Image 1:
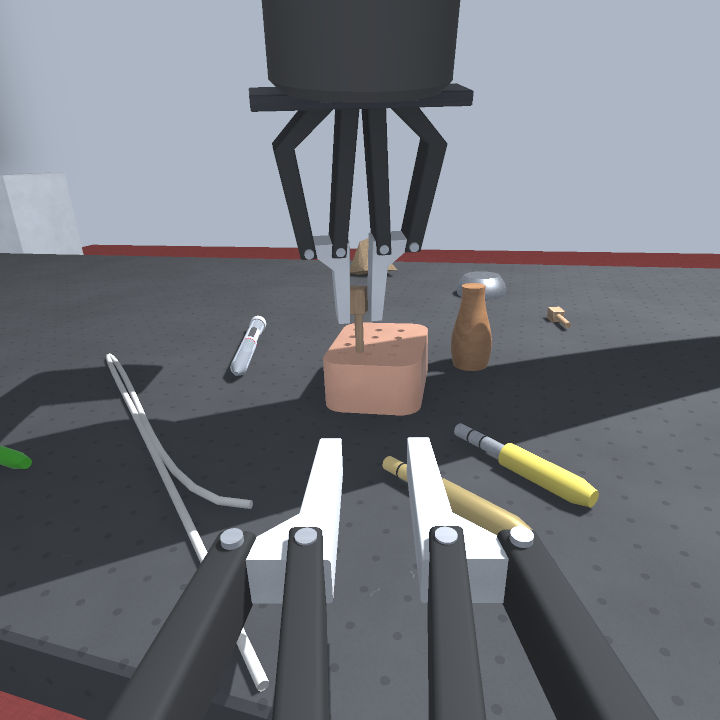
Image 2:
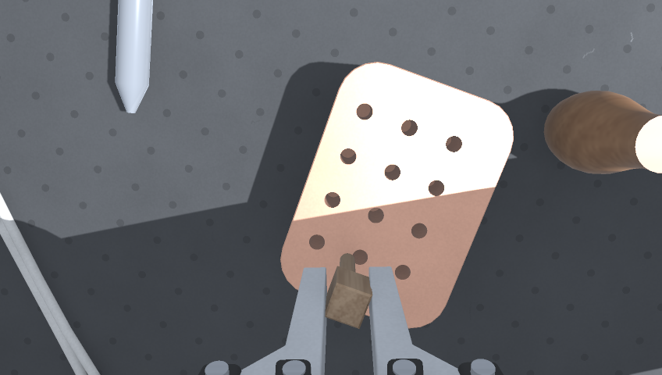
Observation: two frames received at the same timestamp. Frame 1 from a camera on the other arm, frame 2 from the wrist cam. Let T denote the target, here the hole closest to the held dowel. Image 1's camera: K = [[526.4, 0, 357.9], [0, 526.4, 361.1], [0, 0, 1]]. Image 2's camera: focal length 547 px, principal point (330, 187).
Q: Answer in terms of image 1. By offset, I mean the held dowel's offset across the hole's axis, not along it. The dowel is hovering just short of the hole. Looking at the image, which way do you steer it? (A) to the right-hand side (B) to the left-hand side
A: A
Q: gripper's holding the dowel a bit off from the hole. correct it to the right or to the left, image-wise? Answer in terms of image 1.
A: to the right
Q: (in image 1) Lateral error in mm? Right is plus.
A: -3.8 mm
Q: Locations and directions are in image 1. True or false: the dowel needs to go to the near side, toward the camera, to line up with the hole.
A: False
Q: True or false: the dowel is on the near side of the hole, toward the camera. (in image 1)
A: True
